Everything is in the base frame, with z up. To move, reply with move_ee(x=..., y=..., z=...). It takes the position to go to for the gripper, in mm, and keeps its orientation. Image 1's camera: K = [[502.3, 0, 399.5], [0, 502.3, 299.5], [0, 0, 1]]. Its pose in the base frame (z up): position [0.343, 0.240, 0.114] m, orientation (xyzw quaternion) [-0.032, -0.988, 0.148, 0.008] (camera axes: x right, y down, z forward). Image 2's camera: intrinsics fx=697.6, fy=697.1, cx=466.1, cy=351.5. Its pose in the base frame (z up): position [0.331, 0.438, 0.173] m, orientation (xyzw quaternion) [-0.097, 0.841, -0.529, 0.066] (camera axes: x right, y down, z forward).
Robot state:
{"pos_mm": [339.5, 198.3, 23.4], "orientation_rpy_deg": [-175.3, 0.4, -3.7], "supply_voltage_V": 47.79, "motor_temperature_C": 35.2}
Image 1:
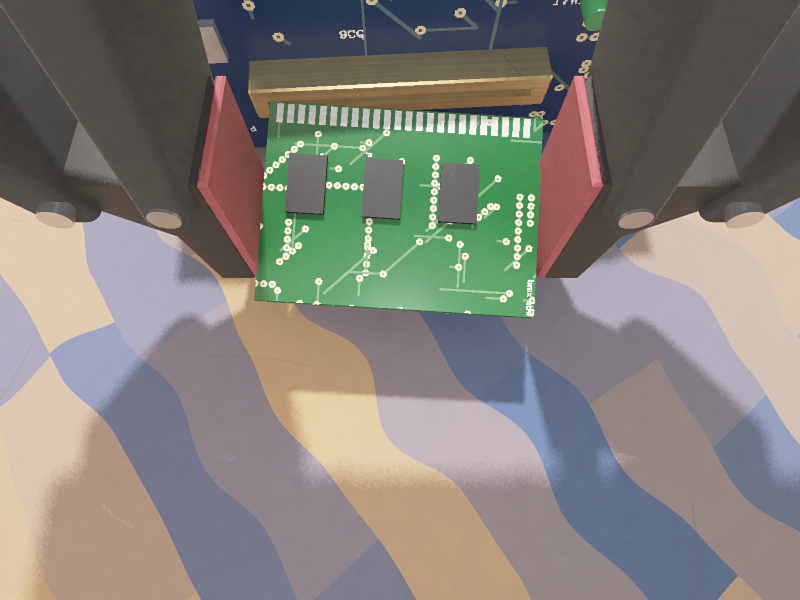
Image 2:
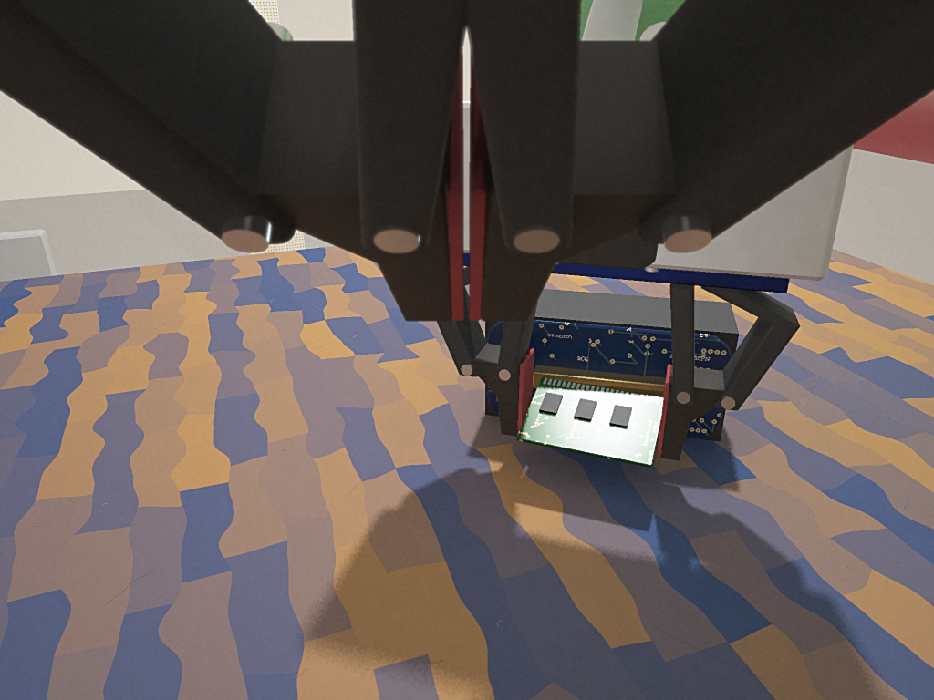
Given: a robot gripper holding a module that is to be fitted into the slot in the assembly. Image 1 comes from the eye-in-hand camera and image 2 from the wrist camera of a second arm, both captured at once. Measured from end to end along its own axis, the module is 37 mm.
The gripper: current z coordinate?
23.4 mm
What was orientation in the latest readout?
[-175.3, 0.4, -3.7]
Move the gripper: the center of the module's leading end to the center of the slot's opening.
move_ee(x=340.1, y=193.9, z=21.4)
